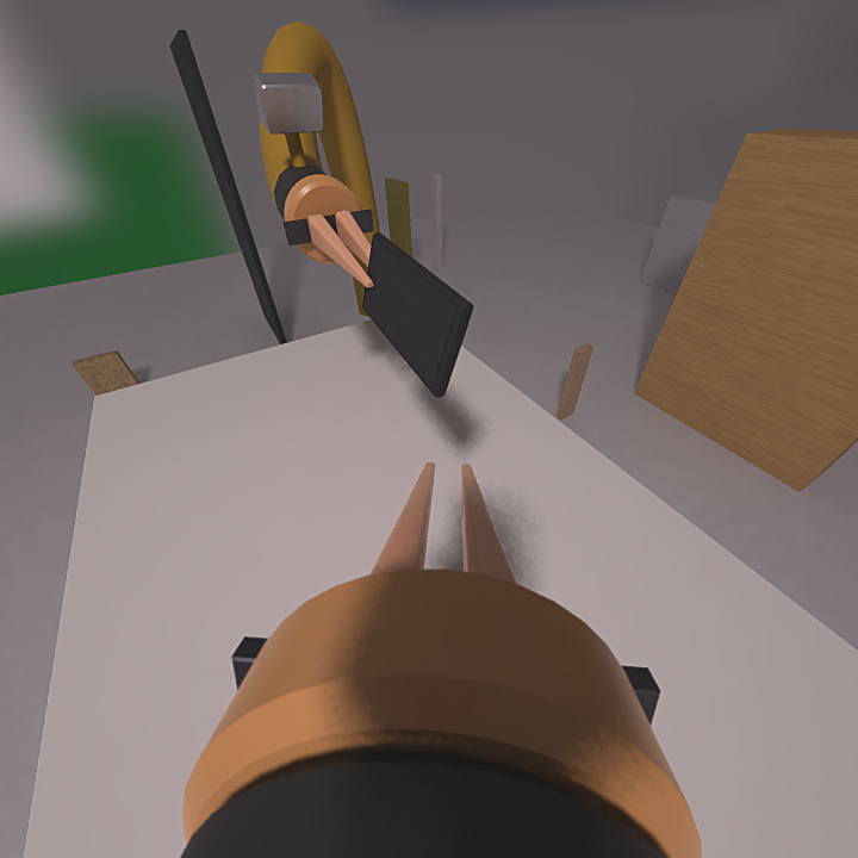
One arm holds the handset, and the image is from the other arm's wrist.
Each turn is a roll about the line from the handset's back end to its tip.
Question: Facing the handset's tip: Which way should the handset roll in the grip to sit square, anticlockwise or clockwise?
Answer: anticlockwise
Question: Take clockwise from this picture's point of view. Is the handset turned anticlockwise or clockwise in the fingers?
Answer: clockwise
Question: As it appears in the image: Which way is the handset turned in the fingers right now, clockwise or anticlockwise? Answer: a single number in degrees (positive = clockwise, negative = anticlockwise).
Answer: 17
